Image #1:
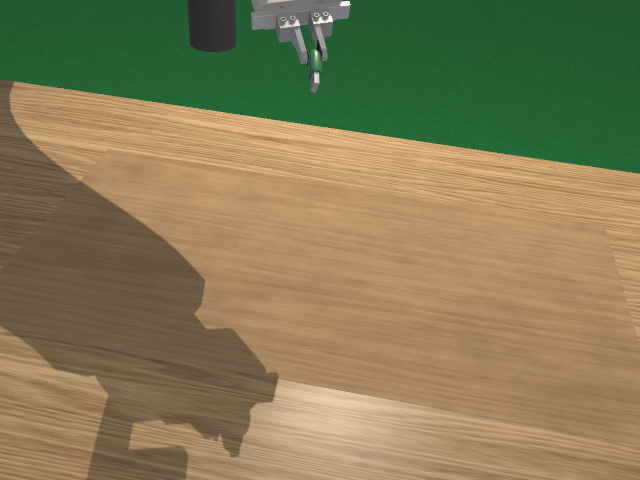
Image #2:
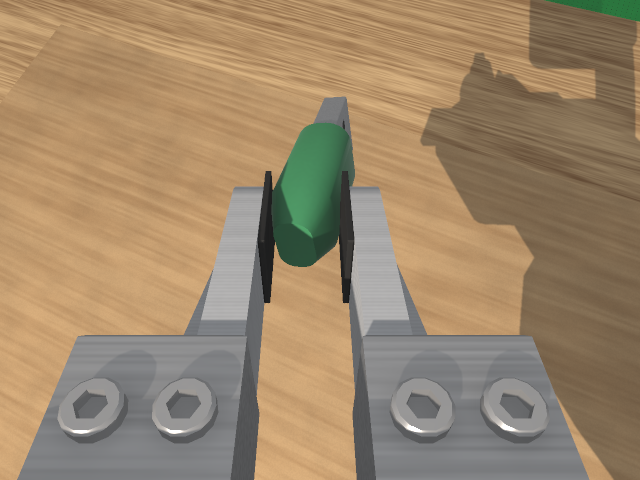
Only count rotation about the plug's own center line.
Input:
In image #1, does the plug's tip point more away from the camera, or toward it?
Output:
toward
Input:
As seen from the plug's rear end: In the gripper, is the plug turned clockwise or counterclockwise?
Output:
counterclockwise
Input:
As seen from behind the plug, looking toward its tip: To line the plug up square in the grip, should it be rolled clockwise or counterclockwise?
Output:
clockwise
